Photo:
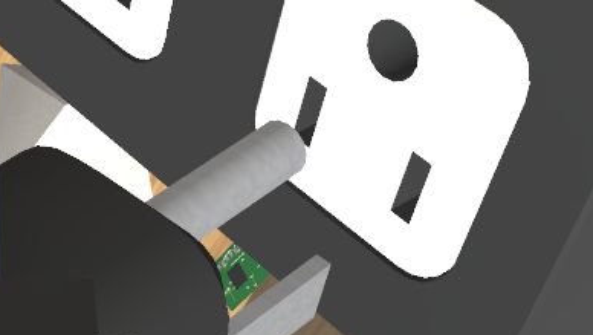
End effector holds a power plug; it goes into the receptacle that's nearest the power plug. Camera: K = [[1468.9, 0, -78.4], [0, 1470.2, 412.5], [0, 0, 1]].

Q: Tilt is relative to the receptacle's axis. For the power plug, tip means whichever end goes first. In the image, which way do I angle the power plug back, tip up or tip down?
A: Tip down
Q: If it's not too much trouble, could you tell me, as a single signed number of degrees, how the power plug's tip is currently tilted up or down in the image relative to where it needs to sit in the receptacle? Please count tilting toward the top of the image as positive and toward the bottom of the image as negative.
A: +5.3°
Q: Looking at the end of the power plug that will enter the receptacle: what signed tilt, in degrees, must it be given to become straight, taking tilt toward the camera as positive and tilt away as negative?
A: 3.8°
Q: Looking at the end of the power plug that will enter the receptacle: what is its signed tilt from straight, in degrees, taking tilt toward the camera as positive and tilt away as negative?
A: -3.8°
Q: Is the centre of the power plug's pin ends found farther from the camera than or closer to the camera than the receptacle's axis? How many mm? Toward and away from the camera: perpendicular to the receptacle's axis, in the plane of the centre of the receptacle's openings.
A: closer, 1.8 mm
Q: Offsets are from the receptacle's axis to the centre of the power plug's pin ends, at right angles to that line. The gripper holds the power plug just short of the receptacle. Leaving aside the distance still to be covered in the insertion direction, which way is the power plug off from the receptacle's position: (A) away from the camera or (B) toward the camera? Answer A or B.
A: B
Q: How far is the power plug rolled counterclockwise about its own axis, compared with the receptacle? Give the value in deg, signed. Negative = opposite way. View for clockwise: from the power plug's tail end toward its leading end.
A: 1.1
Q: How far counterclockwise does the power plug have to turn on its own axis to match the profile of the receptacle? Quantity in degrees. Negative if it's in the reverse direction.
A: -1.1
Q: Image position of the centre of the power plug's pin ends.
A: (271, 200)
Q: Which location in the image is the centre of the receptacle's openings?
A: (373, 105)
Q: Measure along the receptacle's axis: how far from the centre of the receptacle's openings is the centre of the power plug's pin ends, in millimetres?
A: 16.2 mm
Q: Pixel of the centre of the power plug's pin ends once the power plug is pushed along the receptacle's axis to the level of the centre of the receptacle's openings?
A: (403, 130)
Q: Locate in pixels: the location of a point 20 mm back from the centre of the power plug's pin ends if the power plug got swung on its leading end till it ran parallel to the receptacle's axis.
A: (88, 296)
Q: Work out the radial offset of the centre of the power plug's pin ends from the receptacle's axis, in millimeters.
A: 3.7 mm
